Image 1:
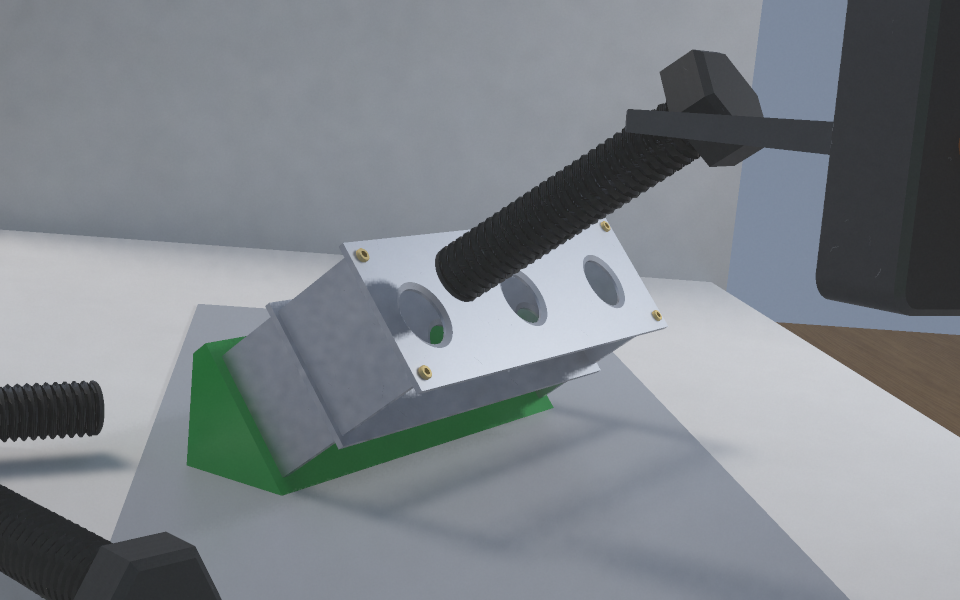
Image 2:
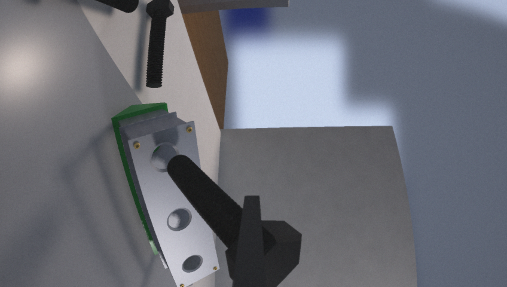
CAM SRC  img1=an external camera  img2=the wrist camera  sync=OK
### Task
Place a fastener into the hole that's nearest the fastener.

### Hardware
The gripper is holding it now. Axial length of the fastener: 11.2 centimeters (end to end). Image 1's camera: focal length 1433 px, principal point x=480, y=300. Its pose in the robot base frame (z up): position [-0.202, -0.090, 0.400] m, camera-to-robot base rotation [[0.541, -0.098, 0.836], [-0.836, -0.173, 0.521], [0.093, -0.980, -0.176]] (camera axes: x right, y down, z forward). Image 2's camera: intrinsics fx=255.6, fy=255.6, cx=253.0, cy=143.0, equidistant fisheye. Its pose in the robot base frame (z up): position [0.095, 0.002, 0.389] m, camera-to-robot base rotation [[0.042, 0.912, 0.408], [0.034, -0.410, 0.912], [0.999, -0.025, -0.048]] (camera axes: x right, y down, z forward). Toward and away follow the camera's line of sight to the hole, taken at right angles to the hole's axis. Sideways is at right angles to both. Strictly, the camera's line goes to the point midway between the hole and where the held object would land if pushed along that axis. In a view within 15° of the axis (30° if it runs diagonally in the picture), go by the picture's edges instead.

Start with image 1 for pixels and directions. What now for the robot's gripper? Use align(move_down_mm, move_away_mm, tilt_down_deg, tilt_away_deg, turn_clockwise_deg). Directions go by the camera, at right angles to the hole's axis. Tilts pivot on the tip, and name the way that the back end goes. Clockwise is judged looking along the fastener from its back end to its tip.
align(4.3, -4.9, -3, 1, 0)
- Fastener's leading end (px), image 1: x=454, y=276
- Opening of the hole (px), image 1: x=425, y=314
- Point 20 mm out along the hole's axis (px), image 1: x=467, y=283
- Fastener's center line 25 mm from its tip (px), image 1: x=511, y=239
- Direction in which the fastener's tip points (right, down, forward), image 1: [-0.72, 0.45, 0.52]
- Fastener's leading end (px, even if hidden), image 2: x=179, y=166
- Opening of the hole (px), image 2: x=164, y=157
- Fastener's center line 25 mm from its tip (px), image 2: x=192, y=181
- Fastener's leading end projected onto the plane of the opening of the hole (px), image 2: x=171, y=159
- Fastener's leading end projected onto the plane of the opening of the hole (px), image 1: x=423, y=299

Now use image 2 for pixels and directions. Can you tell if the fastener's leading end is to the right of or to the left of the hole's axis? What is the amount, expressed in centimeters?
0.56 cm right

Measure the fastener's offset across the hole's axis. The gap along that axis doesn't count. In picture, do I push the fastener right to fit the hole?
No
